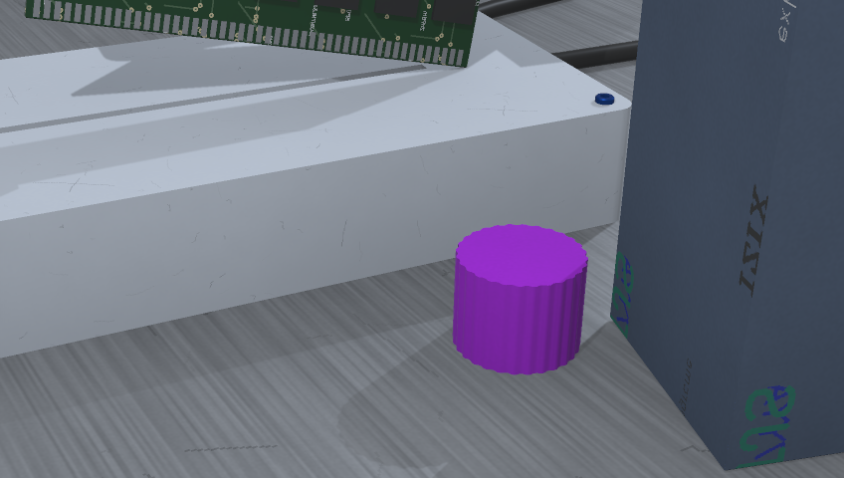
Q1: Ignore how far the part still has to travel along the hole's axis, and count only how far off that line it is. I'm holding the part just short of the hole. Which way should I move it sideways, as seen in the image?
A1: Left.

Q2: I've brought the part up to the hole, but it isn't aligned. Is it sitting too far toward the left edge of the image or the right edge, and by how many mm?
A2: The right edge, 10.0 mm

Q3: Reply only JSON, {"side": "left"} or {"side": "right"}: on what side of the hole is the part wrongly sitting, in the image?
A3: {"side": "right"}

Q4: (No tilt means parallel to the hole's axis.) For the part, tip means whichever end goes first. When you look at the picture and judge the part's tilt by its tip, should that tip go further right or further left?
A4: The tip should go further right.

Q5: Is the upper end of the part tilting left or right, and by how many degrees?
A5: Right, 11 degrees

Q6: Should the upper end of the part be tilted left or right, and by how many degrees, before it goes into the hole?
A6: Left, 11 degrees

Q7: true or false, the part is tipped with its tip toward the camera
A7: true

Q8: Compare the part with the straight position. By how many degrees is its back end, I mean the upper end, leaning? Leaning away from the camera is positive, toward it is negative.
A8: +10°

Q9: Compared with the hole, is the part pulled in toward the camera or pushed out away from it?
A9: Pushed out

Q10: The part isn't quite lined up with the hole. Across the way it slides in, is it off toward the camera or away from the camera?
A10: away

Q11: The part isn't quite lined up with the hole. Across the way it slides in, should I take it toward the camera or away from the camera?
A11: toward
